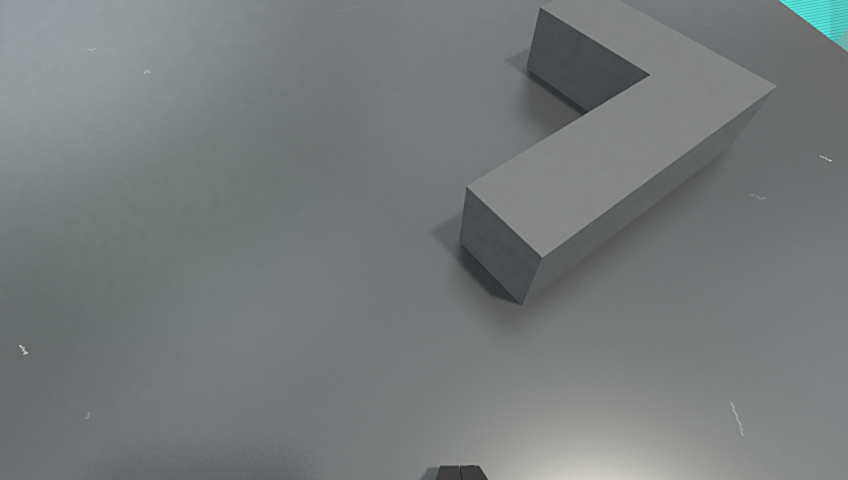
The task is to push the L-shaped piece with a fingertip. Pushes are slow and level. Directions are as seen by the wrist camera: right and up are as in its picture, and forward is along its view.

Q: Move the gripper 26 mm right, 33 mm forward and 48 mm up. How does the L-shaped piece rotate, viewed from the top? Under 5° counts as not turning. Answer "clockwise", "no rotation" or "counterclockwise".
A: no rotation
